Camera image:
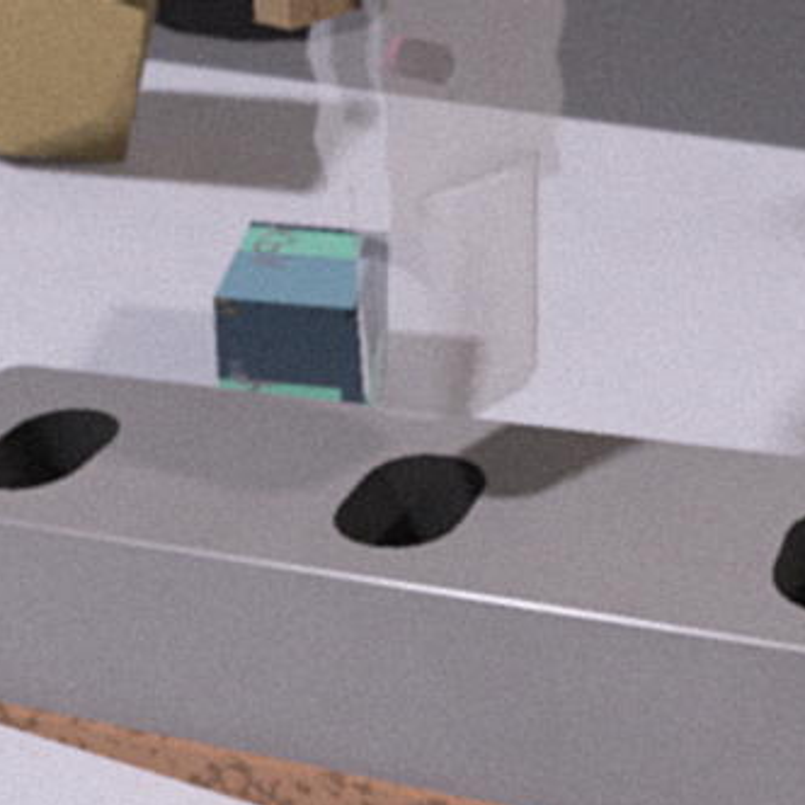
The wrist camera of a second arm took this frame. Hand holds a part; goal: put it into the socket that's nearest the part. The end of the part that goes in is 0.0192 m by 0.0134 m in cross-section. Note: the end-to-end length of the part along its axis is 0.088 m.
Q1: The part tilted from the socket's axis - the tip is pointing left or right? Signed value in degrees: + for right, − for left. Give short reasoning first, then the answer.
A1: Tip at (452, 383)
30 mm back along its center line: (442, 85)
If it were straight, that would be at (428, 84)
The difference has a component of 14.4 px right
At about 11.07 px/mm, that's 14.4 / 11.07 = 1.3 mm
Its rear end leans asin(1.3 / 30) = 2° that way, so its tip points left
So: -2
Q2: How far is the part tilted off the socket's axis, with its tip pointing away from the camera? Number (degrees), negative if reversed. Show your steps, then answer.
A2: Tip at (452, 383)
30 mm back along its center line: (442, 85)
If it were straight, that would be at (428, 84)
The difference has a component of 1.7 px towards the camera
At about 3.1 px/mm, that's 1.7 / 3.1 = 0.5 mm
Its rear end leans asin(0.5 / 30) = 1° that way, so its tip points away from the camera
So: 1
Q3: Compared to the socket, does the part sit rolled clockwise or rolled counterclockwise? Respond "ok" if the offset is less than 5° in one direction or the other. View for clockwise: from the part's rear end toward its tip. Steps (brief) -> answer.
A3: Across its tip, its midline runs from (406, 365) to (499, 402)
Matched to the socket, that would run from (394, 374) to (511, 393)
So it's rolled about 21° clockwise
So: clockwise
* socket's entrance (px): (411, 498)
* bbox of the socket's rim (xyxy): [333, 453, 486, 548]
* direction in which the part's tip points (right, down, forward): [0.02, 0.82, 0.57]
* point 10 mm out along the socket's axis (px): (402, 414)
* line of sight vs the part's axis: 63°
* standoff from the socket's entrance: 12.5 mm
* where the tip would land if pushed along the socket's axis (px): (460, 490)
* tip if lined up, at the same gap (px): (400, 391)
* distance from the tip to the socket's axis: 5.4 mm
